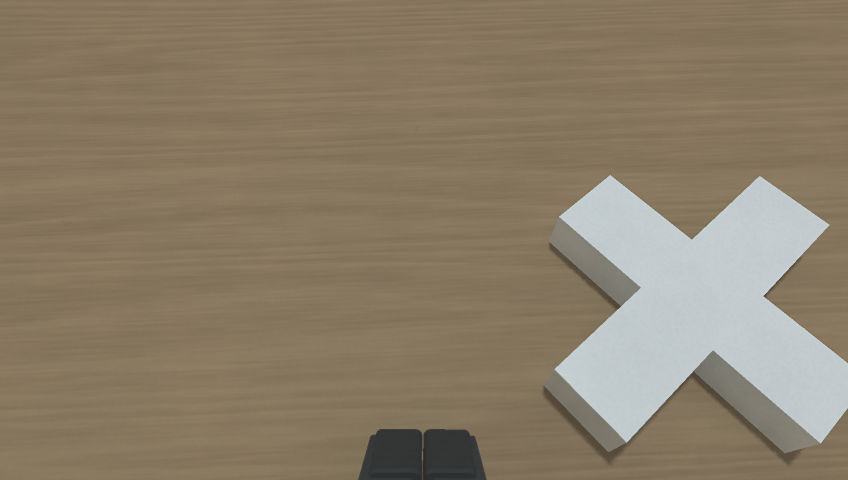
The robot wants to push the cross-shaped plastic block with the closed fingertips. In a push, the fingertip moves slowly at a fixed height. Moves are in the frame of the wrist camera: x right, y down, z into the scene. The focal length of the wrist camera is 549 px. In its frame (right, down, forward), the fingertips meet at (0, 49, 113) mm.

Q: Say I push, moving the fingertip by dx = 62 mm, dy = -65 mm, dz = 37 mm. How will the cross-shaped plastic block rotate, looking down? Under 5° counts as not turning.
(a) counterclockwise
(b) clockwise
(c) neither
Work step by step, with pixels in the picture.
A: The push goes from (422, 479) to (650, 183).
In the picture, it goes mostly up.
The center of mass is at (690, 302).
The push's line passes left of the center of mass.
Pushing up, left of the center of mass, turns it clockwise.
Answer: b
